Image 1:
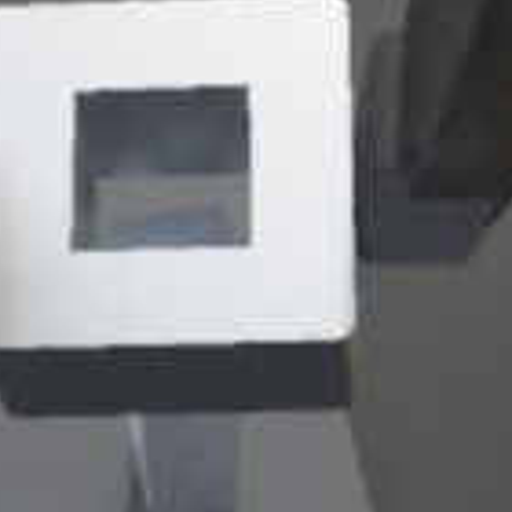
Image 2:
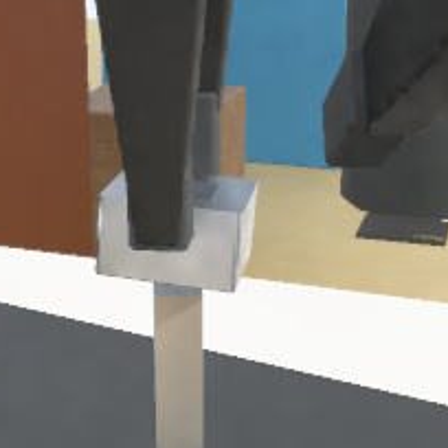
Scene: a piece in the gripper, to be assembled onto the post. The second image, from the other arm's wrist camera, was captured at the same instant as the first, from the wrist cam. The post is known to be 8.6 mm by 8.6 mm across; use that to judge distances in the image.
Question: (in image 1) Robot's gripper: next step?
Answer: Swing the piece's top 4 deg right and 5 deg towards the camera, pivoting on its bottom. Twist it 13 deg counterclockwise, as seen from its top. Then slide it straight on.
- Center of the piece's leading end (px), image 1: (179, 252)
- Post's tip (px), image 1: (178, 267)
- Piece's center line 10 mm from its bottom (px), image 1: (166, 193)
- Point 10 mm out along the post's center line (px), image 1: (176, 221)
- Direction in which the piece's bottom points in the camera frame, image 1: [0.09, 0.35, 0.93]
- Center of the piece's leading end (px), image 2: (175, 263)
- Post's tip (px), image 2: (177, 285)
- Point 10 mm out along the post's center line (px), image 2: (177, 233)
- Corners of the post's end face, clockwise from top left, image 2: (152, 277), (199, 276), (203, 294), (154, 295)
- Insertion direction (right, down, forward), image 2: [0.02, 0.95, 0.32]
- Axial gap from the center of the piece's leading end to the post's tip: 4 mm
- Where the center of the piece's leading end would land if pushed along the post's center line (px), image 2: (175, 285)
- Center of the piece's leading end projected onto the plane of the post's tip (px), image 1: (179, 271)
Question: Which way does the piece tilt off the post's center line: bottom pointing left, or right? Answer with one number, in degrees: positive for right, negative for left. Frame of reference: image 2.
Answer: -5
